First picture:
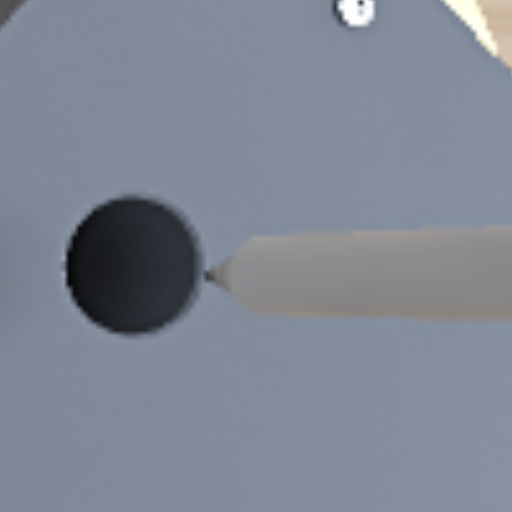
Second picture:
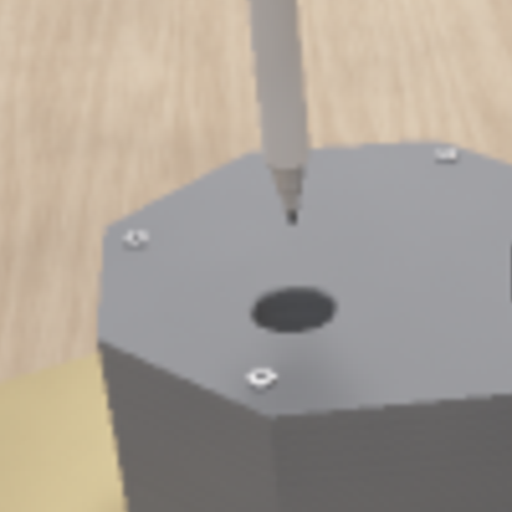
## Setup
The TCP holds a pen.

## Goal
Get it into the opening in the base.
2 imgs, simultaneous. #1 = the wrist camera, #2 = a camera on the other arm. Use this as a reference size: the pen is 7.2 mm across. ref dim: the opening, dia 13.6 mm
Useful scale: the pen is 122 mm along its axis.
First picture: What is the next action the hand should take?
It's lined up and straight, so guide it straight in.
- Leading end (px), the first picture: [208, 275]
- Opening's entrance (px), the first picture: [134, 266]
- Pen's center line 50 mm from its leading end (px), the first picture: [500, 273]
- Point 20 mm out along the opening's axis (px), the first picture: [225, 265]
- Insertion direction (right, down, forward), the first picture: [-0.66, 0.02, 0.75]
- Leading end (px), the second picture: [292, 224]
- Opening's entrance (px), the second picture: [293, 308]
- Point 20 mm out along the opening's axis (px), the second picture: [284, 199]
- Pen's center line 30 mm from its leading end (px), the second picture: [276, 45]
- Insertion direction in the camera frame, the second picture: [-0.02, 0.81, 0.58]
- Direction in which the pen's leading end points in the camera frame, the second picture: [-0.02, 0.82, 0.58]
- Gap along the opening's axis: 15.3 mm
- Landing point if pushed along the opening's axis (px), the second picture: [299, 306]
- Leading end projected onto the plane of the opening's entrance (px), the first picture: [139, 275]
